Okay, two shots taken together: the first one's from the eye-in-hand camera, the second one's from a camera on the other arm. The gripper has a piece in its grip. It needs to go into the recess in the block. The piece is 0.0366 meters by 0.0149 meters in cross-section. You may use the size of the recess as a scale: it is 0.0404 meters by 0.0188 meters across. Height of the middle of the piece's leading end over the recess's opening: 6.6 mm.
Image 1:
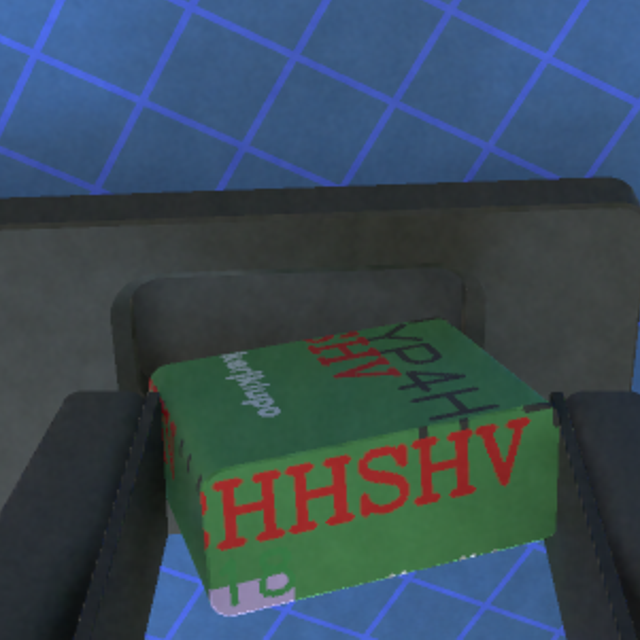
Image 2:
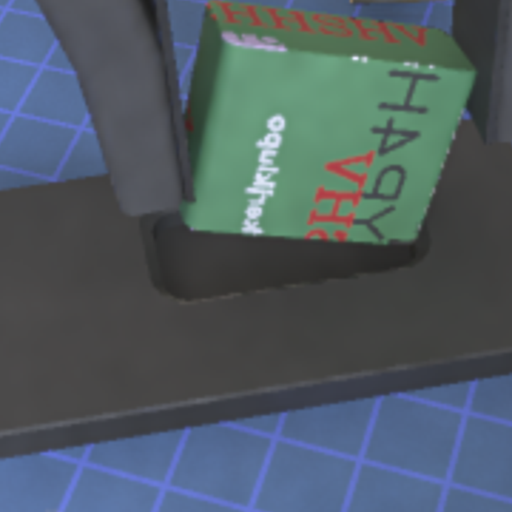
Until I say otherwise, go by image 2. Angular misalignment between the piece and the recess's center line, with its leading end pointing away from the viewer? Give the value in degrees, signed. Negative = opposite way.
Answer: -19

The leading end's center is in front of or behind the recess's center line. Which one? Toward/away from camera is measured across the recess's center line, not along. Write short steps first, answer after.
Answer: Image 2: leading end at (293, 212), recess at (283, 230)
Image 1: leading end at (308, 399), recess at (300, 347)
Let g be the gap along the axis, d the offset away from image 2's camera, and s the offset to the right in image 2
s ≈ 1.3 mm
In image 2 it looks 2.7 mm out along the axis: 0.67 g + 0.74 d = 2.7
In image 1 it looks 6.0 mm out along the axis: 0.6 g - 0.77 d + 0.21 s = 6.0
Solving: g = 6.6 mm, d = -2.3 mm
Final answer: In front

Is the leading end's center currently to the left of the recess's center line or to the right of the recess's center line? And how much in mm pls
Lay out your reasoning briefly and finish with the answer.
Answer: Leading end at (293, 212), recess at (283, 230)
Gap along the axis ≈ 6.6 mm
Pushed straight in, it lands at (291, 242)
Its miss has a component of 8.5 px to the right
Scale that way ≈ 6.37 px/mm
Offset = 8.5 / 6.37 = 1.3 mm
Final answer: 1.3 mm right

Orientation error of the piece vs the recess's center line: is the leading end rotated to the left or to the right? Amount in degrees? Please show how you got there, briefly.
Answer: Leading end at (293, 212)
20 mm back along its center line: (328, 86)
If it were straight, that would be at (299, 109)
The difference has a component of 28.4 px to the right
At about 7.25 px/mm, that's 28.4 / 7.25 = 3.9 mm
Its rear end leans asin(3.9 / 20) = 11° that way, so its leading end points to the left
Final answer: 11° left
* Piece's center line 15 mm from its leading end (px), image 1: (350, 453)
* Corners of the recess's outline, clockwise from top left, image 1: (124, 289), (470, 275), (465, 402), (137, 417)
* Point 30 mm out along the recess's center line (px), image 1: (308, 531)
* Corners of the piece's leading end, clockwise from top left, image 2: (167, 178), (388, 196), (418, 247), (186, 230)
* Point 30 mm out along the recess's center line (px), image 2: (291, 77)
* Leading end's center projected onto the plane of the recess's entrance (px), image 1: (307, 364)
